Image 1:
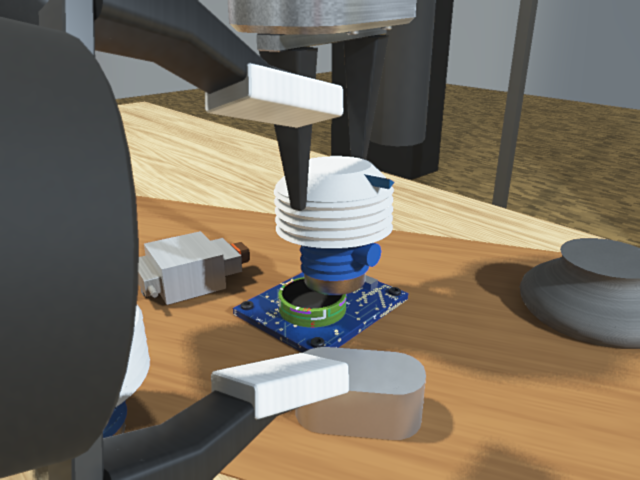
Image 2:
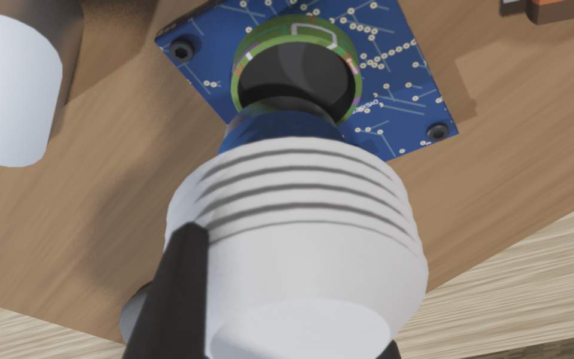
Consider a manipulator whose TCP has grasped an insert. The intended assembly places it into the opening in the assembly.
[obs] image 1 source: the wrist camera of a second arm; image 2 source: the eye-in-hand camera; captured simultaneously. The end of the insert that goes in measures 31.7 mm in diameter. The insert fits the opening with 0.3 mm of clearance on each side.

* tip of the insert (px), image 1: [334, 281]
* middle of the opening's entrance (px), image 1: [312, 292]
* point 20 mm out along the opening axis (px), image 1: [312, 258]
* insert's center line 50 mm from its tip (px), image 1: [333, 188]
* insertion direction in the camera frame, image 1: [0.00, 0.91, 0.42]
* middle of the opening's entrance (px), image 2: [296, 92]
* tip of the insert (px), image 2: [280, 138]
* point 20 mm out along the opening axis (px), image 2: [298, 142]
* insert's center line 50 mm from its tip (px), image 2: [295, 295]
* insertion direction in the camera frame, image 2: [-0.01, -0.73, 0.68]
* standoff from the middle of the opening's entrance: 6.8 mm
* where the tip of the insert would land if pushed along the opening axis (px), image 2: [280, 122]
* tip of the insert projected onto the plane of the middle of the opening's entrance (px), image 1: [334, 293]

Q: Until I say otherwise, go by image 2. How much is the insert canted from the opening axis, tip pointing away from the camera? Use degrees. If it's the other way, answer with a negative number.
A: 0

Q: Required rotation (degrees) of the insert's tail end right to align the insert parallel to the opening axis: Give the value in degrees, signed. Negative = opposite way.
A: -4

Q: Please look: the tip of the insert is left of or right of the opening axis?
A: left

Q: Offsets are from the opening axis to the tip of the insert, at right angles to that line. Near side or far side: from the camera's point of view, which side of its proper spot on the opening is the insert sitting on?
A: Far side

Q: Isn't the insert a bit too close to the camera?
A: No

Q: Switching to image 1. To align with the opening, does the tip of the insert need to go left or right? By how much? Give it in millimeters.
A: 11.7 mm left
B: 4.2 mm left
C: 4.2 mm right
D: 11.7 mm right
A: A
